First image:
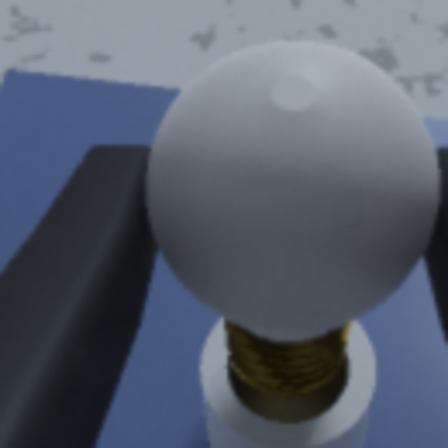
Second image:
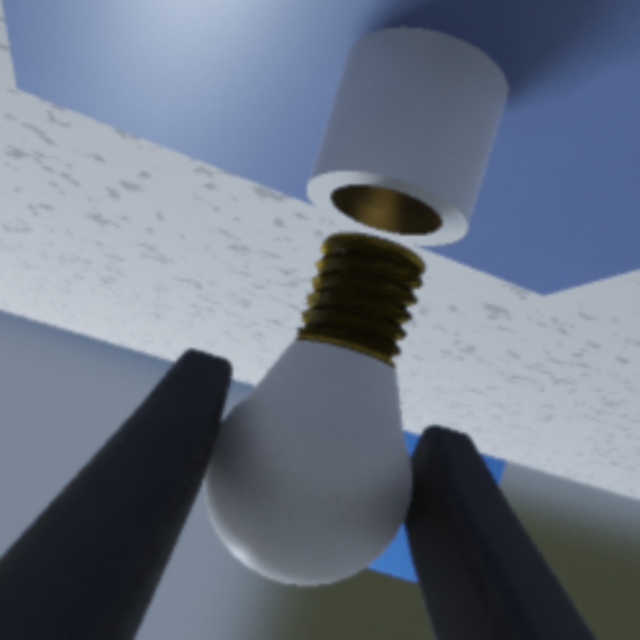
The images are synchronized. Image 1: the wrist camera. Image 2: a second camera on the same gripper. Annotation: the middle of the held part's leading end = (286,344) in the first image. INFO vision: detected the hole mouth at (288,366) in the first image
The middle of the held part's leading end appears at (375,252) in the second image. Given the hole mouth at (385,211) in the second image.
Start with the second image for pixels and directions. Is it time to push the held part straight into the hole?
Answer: Yes. It's lined up and straight, so slide it straight in.
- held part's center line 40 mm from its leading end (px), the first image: (293,118)
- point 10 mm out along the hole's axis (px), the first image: (289,326)
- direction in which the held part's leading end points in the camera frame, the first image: [0.05, 0.52, 0.85]
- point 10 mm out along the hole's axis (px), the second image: (362,287)
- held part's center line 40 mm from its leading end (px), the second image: (284,555)
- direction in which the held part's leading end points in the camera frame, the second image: [0.29, -0.96, -0.01]
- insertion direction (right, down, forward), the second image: [0.29, -0.96, -0.01]
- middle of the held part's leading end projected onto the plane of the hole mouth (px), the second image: (387,212)
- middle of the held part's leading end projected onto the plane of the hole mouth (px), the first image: (285,365)
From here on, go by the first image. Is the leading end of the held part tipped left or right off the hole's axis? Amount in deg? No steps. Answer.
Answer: 0 degrees
